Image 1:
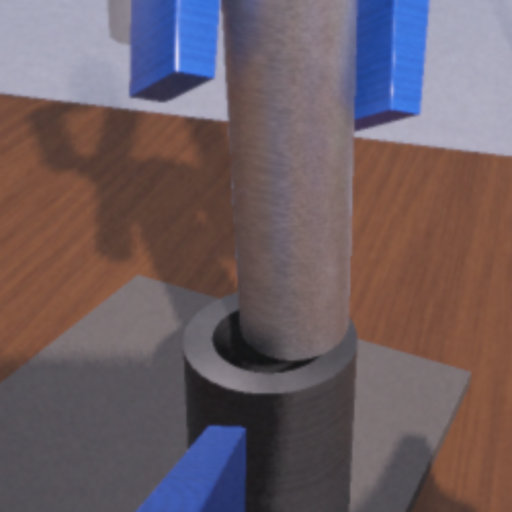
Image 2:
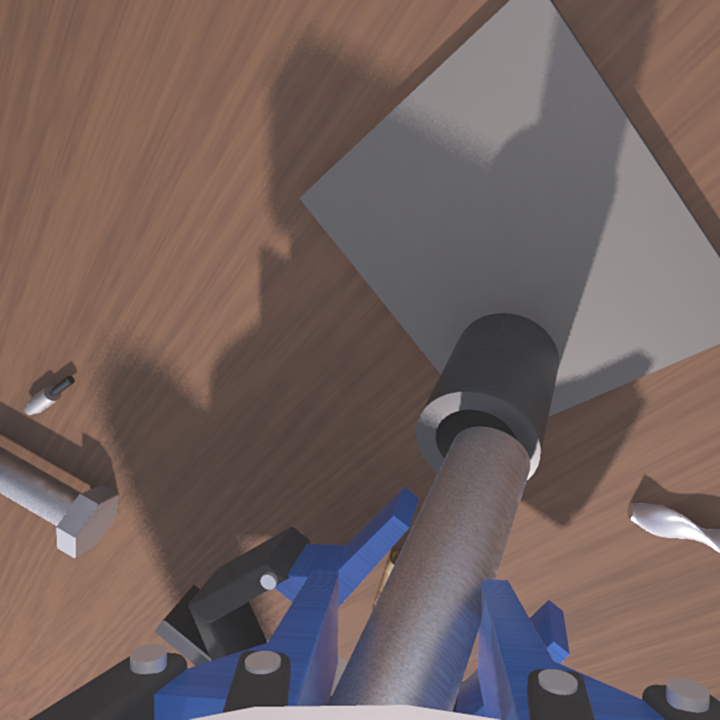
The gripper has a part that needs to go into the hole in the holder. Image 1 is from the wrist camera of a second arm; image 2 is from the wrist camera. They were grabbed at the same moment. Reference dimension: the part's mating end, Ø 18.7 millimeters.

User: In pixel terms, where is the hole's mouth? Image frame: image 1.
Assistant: x=271, y=335

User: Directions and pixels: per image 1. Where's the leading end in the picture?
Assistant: x=294, y=320

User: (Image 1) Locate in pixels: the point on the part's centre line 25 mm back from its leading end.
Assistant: x=292, y=199

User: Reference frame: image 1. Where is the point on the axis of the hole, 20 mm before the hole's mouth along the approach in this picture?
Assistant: x=271, y=233

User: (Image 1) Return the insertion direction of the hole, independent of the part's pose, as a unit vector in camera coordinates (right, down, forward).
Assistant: [-0.04, 0.92, 0.38]

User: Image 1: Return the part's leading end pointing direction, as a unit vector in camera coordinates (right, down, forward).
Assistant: [-0.02, 0.87, 0.49]

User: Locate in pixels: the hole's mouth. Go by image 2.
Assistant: x=475, y=444

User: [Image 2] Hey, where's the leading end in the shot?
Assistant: x=490, y=457

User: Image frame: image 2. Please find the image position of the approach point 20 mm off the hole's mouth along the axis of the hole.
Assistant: x=455, y=500

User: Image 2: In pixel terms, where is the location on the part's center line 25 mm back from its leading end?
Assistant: x=457, y=540

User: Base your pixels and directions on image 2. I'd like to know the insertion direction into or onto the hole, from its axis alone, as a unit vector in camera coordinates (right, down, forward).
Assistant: [0.37, -0.50, 0.79]

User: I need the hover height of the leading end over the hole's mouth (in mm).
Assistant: 2.6 mm

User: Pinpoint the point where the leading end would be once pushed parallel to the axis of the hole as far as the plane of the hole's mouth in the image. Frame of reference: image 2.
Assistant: x=492, y=450

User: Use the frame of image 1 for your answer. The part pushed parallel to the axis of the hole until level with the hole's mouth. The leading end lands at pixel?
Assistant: x=294, y=333

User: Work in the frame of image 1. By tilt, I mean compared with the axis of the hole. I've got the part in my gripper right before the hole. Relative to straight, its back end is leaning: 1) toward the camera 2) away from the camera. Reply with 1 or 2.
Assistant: 1

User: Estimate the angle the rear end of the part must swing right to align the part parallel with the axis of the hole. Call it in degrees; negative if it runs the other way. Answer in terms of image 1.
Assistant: 1

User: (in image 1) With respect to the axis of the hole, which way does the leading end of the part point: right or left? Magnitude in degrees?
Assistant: Right, 1°

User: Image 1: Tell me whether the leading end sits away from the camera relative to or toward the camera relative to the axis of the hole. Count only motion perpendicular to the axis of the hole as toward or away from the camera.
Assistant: Away

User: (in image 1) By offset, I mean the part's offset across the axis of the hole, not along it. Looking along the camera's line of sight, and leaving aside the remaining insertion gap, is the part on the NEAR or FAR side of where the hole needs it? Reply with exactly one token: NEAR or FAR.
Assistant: FAR

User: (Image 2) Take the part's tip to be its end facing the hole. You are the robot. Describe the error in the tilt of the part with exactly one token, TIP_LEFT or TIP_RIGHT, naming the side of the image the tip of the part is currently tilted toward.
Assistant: TIP_RIGHT

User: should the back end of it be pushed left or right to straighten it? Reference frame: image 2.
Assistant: right

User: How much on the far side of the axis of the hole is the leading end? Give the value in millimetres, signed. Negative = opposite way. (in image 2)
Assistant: 0.2

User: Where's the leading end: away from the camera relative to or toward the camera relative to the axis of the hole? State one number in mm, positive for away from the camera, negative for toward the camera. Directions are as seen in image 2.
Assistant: 0.2
